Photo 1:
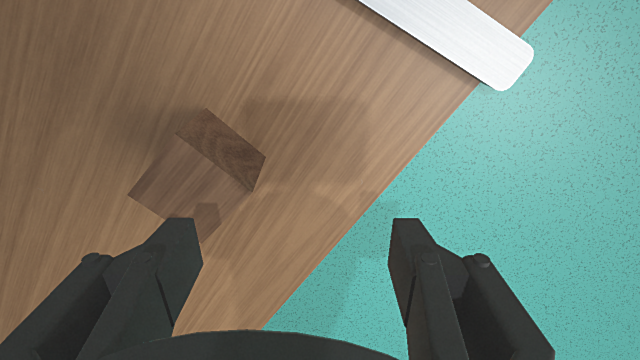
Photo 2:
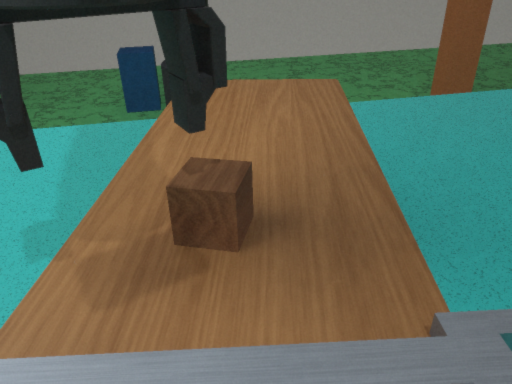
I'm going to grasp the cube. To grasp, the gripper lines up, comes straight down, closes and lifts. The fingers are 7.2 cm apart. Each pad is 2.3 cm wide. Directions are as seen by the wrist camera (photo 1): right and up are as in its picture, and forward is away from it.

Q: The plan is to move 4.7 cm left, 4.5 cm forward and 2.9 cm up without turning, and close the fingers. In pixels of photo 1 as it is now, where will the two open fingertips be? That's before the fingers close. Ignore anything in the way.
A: [140, 169] and [279, 169]

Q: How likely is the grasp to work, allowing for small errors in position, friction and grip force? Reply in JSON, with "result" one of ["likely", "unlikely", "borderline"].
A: {"result": "likely"}

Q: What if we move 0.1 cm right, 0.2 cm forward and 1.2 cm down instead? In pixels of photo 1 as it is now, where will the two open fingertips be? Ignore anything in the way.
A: [202, 272] and [390, 273]

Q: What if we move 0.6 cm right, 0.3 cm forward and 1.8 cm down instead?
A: [217, 289] and [404, 289]
